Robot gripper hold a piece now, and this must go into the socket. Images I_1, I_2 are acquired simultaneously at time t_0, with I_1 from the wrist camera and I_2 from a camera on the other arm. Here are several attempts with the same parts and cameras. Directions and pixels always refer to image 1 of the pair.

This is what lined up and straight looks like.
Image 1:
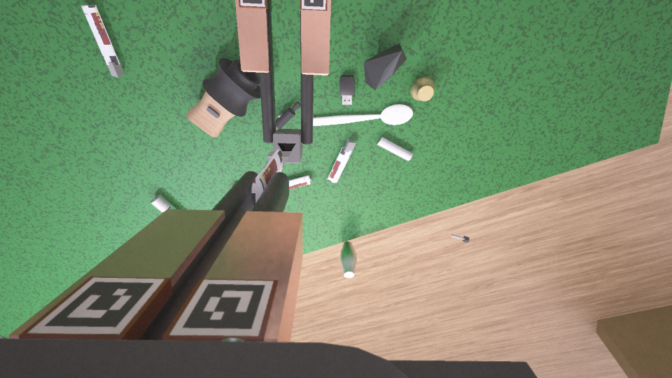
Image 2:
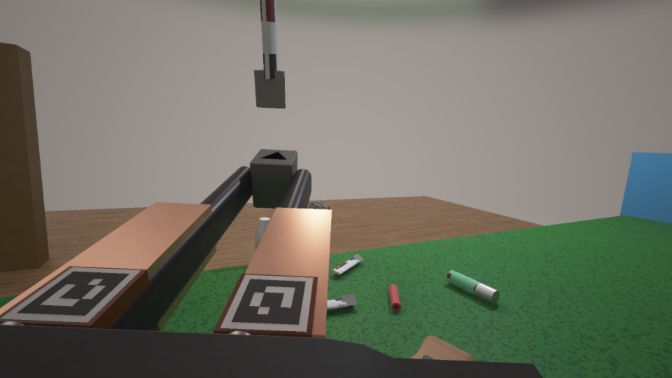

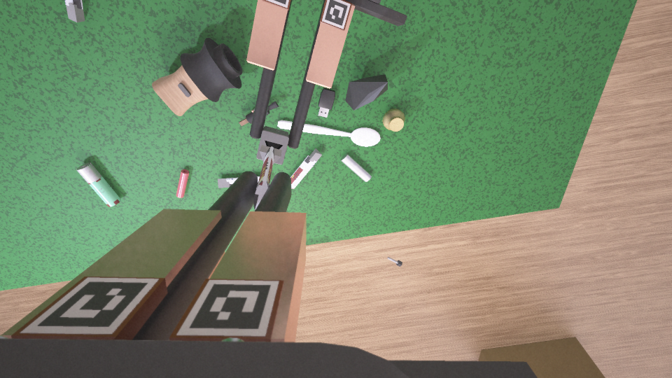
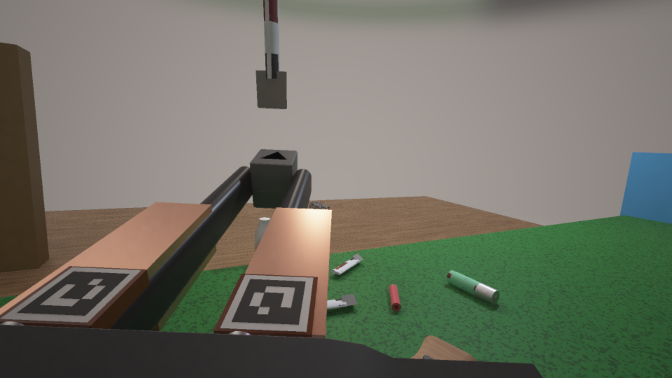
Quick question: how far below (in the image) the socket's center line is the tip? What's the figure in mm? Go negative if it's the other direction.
-1.7
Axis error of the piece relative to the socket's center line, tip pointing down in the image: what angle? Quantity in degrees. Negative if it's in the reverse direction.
-3
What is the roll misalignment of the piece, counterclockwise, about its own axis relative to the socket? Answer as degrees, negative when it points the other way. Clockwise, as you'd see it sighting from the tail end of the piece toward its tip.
0
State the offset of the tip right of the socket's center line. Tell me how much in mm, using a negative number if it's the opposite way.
-0.4
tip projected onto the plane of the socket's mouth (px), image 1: (272, 145)
